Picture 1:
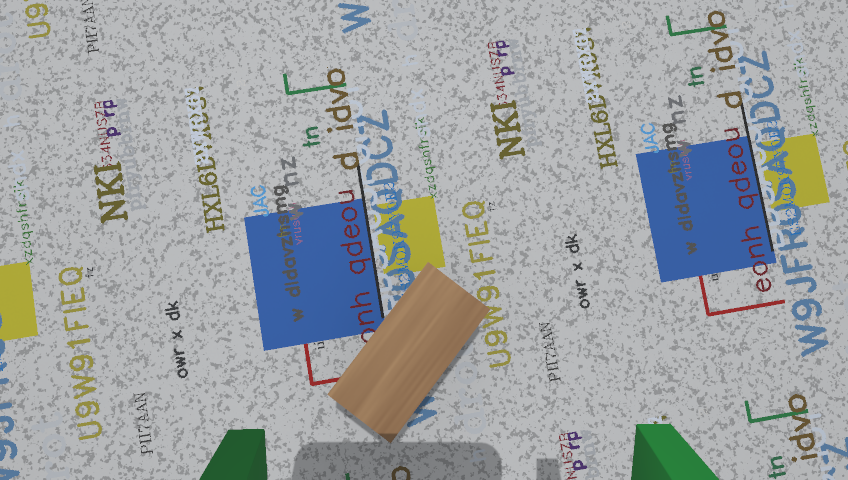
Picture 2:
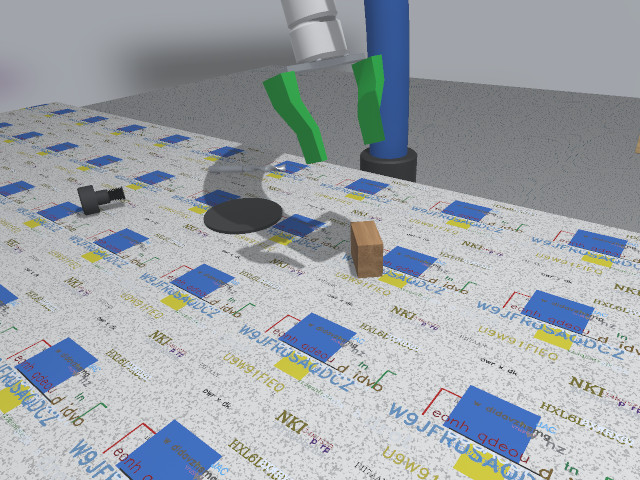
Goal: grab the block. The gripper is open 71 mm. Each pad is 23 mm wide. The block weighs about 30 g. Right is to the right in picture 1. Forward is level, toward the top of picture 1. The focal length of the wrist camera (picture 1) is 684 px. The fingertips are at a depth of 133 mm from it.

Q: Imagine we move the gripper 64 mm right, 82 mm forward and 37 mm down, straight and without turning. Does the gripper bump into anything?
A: No.

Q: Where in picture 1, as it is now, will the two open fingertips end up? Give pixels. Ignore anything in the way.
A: (547, 120) and (814, 121)
